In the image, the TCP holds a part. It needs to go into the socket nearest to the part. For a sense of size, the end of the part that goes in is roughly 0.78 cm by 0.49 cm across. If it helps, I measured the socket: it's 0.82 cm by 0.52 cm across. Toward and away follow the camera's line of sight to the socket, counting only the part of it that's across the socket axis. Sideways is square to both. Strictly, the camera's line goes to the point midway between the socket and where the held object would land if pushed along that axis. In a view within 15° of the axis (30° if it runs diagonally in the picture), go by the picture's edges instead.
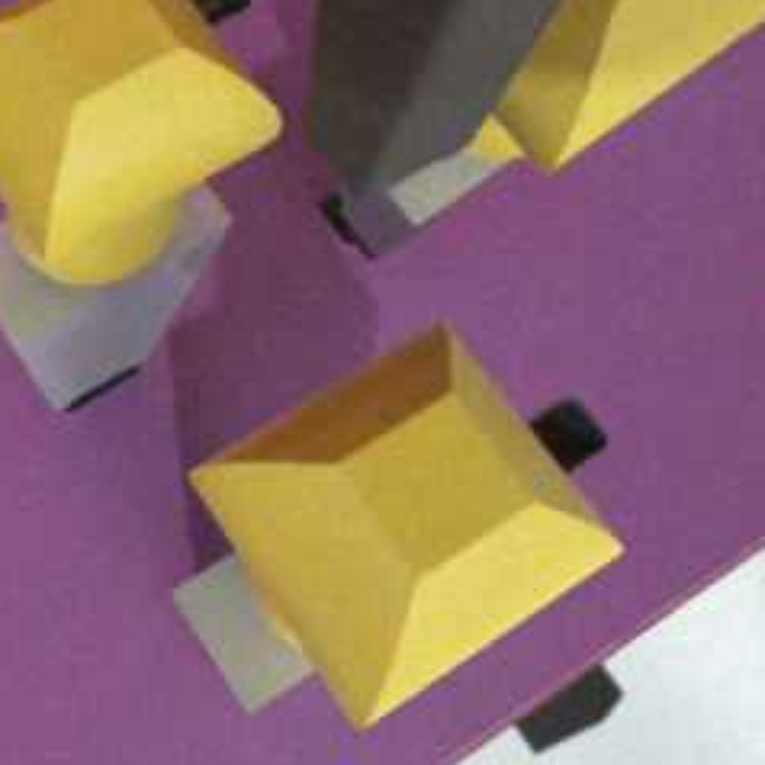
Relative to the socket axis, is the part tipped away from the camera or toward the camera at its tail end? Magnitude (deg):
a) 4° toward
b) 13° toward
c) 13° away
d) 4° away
b
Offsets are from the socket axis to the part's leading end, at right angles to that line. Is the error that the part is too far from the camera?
No
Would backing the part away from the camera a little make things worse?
No
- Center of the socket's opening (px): (367, 204)
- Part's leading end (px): (388, 222)
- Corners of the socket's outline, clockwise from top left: (318, 204), (384, 166), (416, 205), (349, 244)
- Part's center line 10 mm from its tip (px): (410, 194)
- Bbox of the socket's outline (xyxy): [318, 166, 416, 244]
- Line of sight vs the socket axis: 31°
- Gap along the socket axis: 3.4 mm
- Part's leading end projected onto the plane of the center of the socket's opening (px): (379, 238)
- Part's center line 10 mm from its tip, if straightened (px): (417, 170)
